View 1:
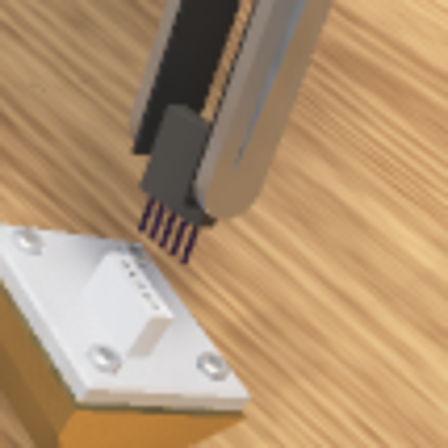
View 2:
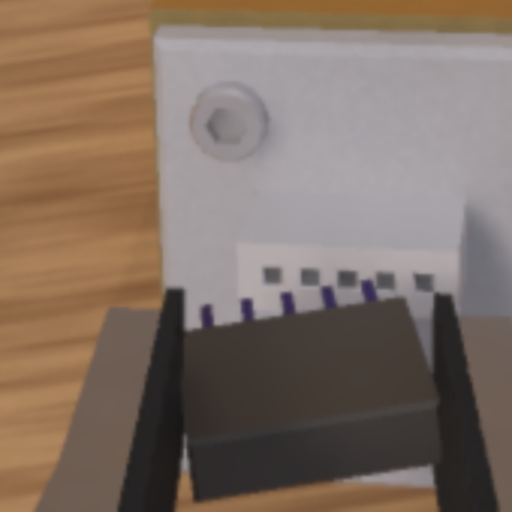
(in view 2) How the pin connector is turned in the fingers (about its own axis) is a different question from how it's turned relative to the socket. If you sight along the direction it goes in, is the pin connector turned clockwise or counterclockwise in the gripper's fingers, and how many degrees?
Counterclockwise, 8 degrees
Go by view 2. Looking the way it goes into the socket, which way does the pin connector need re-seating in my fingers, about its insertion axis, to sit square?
Clockwise
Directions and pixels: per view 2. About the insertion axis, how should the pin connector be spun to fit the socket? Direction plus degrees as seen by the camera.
CW 6°
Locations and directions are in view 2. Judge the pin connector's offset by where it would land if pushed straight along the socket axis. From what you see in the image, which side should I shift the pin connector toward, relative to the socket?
The right
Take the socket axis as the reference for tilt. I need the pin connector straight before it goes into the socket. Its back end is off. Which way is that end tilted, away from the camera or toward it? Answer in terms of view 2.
Toward the camera.
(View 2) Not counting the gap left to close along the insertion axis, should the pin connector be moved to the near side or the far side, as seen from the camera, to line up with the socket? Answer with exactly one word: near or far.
far
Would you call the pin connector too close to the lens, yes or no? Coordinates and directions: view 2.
Yes
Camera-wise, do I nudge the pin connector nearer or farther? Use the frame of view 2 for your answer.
farther
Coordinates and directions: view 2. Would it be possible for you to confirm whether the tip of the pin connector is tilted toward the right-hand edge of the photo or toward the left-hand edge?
It is tilted toward the left-hand edge.
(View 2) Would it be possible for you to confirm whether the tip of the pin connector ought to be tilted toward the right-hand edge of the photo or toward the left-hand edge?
It ought to be tilted toward the right-hand edge.
